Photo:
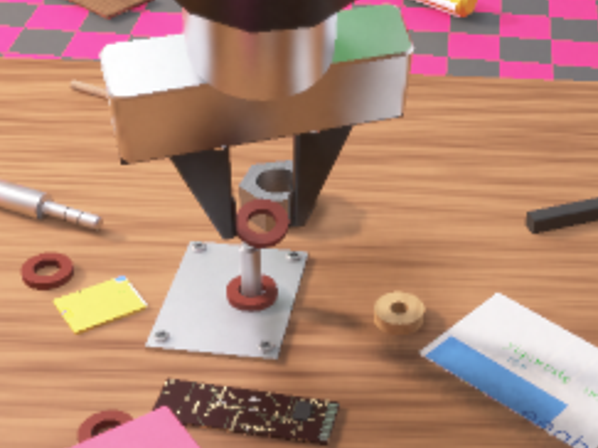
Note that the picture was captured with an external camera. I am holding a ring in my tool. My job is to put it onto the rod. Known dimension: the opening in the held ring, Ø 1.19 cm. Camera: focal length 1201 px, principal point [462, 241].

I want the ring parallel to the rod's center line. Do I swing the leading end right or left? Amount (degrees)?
right, 1°
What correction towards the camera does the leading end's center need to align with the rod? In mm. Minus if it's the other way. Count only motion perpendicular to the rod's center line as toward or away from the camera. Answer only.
-3.2
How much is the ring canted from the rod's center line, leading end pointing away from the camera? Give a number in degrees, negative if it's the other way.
21
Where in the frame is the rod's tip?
[249, 244]
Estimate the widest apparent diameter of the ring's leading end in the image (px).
53 px
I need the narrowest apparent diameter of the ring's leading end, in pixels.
44 px
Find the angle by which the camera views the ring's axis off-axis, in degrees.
32°
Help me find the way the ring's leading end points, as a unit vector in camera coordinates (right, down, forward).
[-0.13, 0.53, 0.84]
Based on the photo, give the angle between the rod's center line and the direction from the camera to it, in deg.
53°
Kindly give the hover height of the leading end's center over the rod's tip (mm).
11.4 mm
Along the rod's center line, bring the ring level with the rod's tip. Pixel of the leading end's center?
[262, 248]
